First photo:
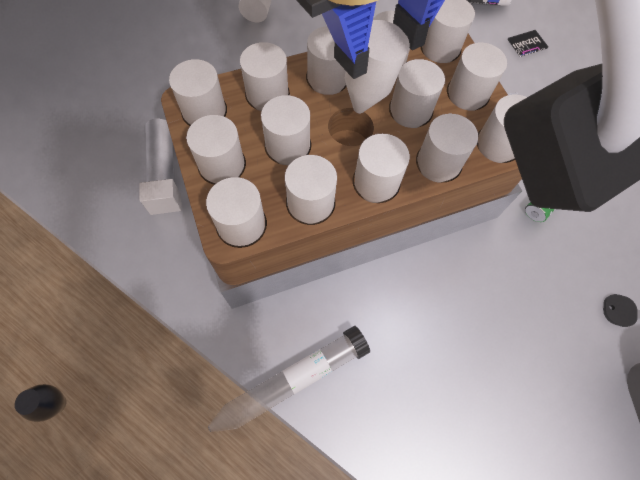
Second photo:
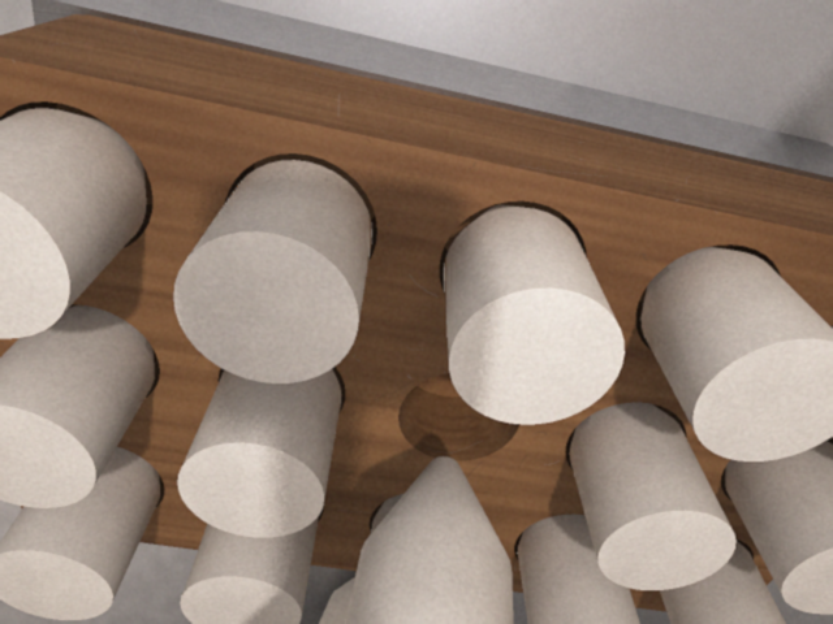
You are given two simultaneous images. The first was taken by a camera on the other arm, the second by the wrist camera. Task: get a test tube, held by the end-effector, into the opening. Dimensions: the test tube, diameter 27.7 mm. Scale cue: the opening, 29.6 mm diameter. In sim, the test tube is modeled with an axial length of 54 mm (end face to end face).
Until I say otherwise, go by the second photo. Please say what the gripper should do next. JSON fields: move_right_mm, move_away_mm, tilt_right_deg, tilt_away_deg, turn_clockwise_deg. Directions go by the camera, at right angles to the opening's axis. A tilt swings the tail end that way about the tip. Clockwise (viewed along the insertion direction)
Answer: {"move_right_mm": 4.0, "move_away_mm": 0.5, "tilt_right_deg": 6, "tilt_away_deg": 4, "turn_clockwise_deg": 0}
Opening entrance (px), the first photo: [350, 126]
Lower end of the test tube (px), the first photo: [358, 108]
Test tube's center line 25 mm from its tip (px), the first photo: [368, 80]
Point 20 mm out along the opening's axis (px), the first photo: [353, 106]
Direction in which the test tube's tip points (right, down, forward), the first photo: [-0.15, 0.38, 0.91]
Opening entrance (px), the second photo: [459, 419]
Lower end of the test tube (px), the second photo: [444, 468]
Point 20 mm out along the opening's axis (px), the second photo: [464, 485]
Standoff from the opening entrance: 15.4 mm
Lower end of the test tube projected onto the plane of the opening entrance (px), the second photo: [442, 418]
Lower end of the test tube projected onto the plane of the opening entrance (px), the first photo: [356, 124]
